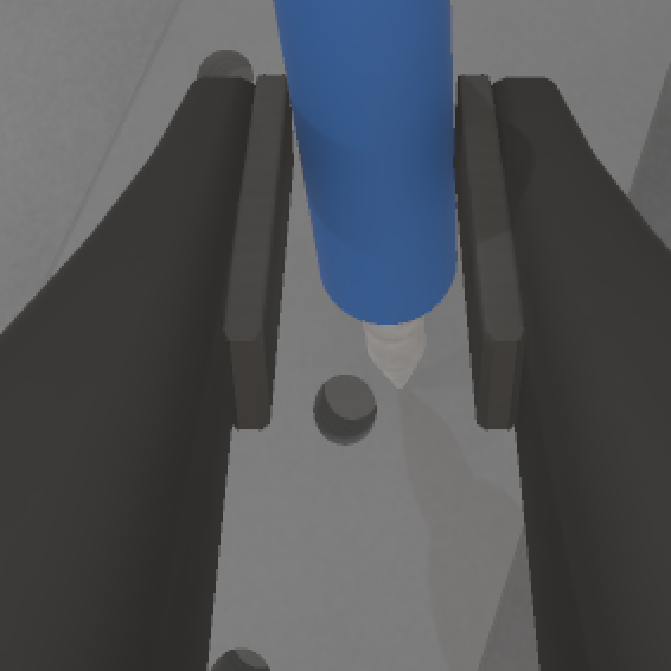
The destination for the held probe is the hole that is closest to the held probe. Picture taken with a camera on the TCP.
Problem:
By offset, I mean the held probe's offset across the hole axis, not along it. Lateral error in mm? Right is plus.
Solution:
4.9 mm
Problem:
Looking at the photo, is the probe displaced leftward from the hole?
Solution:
No
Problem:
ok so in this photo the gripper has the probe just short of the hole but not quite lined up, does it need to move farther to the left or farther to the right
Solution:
farther to the left
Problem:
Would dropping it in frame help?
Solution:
Yes
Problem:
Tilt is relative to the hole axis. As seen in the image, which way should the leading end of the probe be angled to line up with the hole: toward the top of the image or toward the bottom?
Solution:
top
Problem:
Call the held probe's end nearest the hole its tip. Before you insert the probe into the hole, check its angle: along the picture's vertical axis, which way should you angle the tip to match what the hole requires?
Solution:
Up
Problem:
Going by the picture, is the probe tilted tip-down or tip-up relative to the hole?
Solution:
tip-down
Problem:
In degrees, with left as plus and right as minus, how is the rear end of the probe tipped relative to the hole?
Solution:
+1.9°
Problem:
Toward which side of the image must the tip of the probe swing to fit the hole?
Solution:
Left
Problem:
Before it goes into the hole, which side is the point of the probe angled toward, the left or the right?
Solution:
It's angled toward the right.
